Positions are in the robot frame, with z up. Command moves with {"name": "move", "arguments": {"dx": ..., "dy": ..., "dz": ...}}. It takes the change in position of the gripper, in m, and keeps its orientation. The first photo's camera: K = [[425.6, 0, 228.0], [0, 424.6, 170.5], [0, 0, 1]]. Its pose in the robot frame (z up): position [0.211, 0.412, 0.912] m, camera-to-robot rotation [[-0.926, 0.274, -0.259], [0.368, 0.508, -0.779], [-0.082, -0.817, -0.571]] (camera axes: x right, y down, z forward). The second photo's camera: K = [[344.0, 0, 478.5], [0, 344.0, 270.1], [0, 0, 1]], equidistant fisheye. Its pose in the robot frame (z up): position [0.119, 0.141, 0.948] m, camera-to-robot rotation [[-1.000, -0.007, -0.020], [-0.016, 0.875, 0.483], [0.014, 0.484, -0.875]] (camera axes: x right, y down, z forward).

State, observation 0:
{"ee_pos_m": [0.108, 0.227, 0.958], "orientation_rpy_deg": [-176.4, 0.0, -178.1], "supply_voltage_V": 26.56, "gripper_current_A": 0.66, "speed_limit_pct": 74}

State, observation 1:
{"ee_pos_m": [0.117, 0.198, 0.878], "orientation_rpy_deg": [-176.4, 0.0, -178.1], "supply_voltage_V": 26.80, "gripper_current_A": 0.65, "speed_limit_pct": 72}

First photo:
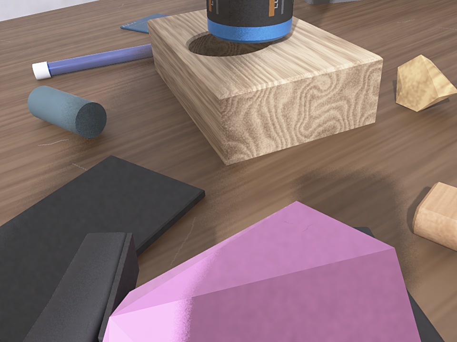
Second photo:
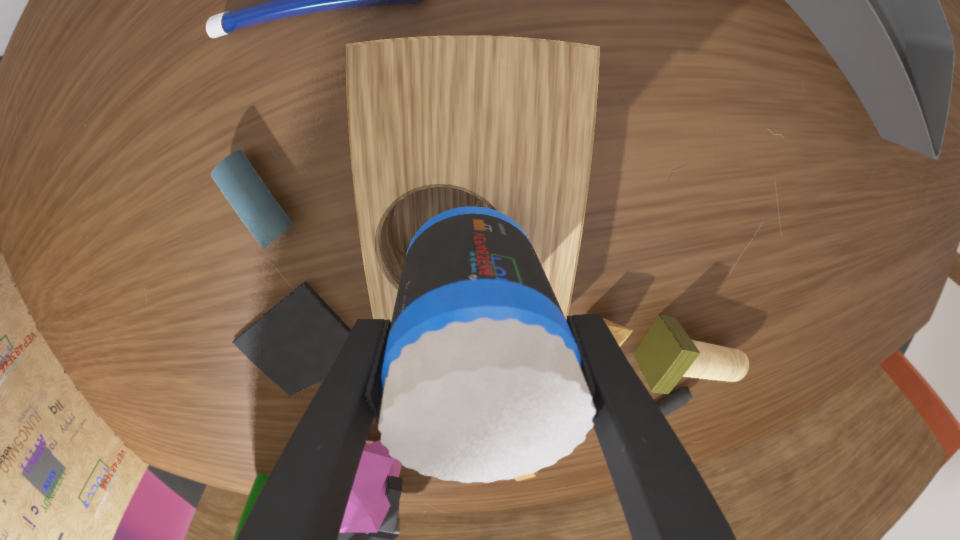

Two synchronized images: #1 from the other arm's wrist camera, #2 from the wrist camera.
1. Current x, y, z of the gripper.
[0.117, 0.198, 0.878]
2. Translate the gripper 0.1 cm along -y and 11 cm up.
{"name": "move", "arguments": {"dx": 0.000, "dy": -0.001, "dz": 0.110}}
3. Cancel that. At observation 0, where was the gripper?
[0.108, 0.227, 0.958]
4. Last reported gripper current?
0.65 A
